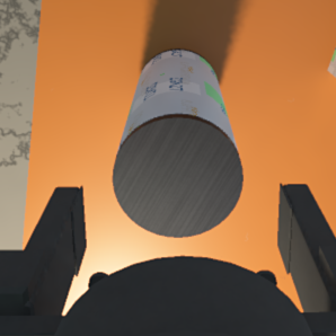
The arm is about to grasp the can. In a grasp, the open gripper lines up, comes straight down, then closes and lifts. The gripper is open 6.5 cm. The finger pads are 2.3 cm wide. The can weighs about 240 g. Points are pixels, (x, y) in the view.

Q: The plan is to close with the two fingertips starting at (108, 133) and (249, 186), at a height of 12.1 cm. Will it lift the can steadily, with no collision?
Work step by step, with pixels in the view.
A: Way in: clear.
The fingers overlap it by 1.3 cm from their tips.
Width at the pads: 5.2 cm
Once gripped, the pads press on it head-on.
Weight: about 240 g
Center of mass: (178, 122), 0.2 cm horizontally from the middle of where it's gripped
The pads can hold that.
Answer: Yes
